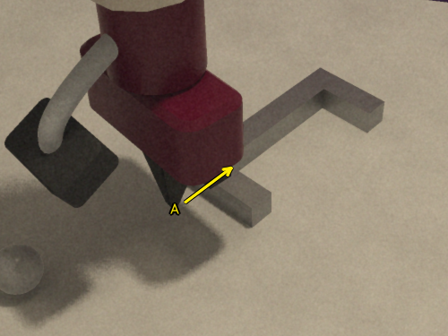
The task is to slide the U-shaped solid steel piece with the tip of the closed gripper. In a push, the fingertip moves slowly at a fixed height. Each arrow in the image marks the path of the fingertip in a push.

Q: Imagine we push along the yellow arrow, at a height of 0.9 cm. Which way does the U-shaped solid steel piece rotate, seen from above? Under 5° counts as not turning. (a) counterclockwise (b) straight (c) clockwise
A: b
